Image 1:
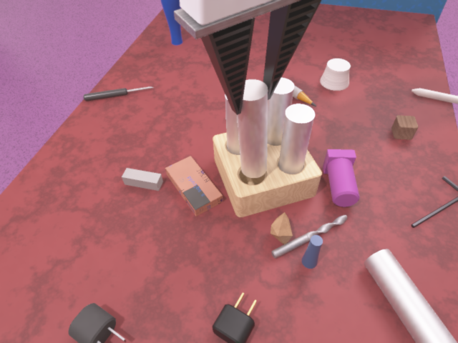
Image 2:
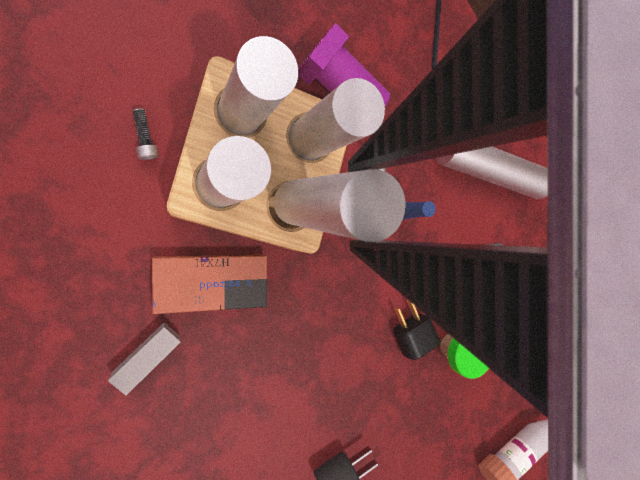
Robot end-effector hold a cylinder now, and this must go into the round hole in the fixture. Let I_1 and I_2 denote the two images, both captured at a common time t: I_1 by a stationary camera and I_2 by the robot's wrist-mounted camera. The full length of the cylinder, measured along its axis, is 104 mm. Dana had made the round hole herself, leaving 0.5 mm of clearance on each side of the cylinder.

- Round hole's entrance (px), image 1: (252, 173)
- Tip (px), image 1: (254, 167)
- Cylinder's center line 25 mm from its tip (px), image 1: (253, 152)
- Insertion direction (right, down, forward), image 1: [0.03, 0.65, 0.76]
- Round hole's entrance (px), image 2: (291, 206)
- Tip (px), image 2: (295, 202)
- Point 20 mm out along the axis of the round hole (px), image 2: (301, 204)
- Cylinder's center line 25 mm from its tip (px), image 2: (308, 203)
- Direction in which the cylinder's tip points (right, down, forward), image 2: [-0.34, -0.10, 0.94]
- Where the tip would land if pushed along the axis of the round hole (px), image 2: (291, 203)
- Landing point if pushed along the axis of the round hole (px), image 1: (253, 172)
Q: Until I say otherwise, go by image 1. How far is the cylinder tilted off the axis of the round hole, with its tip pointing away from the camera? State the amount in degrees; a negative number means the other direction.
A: 2
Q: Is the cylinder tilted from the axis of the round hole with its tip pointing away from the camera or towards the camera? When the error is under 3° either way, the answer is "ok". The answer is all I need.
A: ok
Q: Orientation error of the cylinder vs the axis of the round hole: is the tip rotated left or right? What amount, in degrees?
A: 3° right
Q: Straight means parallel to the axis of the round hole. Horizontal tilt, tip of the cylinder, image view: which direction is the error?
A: Right
